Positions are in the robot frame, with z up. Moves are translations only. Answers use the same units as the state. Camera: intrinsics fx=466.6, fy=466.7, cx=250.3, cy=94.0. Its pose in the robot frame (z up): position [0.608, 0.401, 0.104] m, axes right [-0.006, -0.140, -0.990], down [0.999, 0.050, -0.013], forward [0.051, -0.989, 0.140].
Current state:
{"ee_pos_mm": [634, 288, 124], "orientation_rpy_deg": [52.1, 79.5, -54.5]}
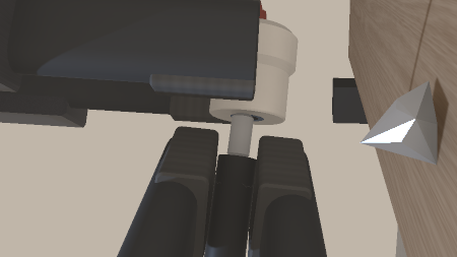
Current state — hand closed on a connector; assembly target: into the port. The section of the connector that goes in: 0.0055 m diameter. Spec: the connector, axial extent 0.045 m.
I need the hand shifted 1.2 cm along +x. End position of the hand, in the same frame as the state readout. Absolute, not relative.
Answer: [646, 288, 124]
